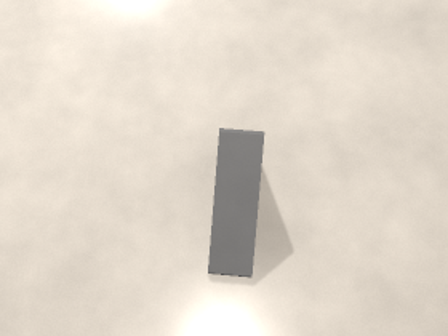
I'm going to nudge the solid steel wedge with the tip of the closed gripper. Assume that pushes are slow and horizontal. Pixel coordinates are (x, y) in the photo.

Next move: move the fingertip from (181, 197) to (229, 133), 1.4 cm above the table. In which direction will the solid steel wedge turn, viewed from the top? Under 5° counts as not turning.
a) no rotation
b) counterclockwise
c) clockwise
c
